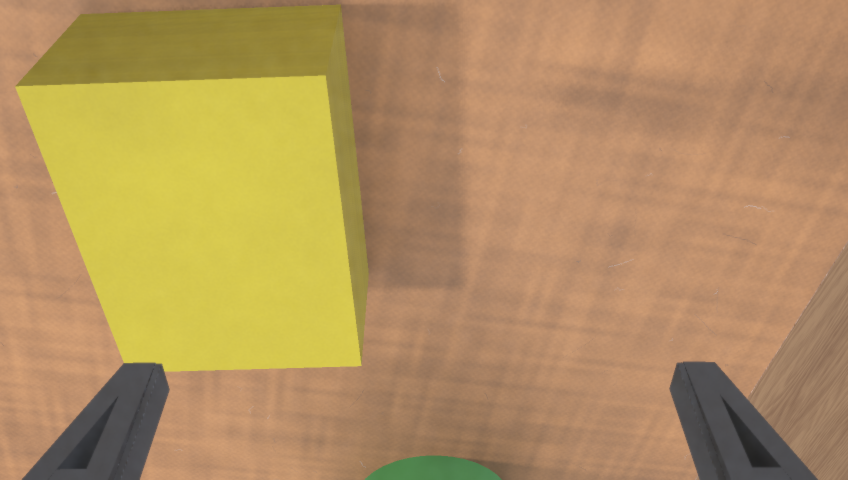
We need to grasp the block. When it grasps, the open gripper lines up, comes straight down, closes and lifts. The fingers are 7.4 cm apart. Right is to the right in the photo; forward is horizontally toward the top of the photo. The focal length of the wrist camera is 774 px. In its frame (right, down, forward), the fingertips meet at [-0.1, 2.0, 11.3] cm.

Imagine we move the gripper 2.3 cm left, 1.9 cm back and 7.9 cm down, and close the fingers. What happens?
A finger hits the block on the way in.

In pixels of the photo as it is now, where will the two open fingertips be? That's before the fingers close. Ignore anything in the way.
[169, 184] and [475, 184]
